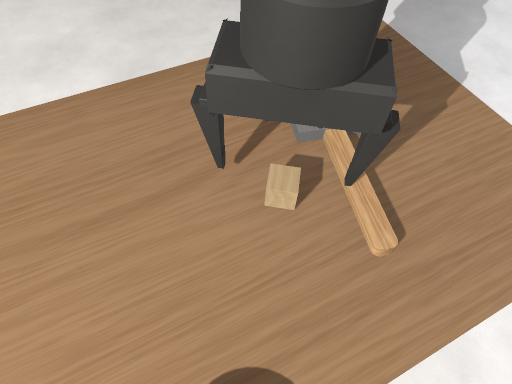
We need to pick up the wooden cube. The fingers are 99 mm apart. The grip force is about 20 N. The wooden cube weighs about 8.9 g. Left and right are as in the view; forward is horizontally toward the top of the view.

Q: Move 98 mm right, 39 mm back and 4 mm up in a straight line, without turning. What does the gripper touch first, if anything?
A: The wooden cube
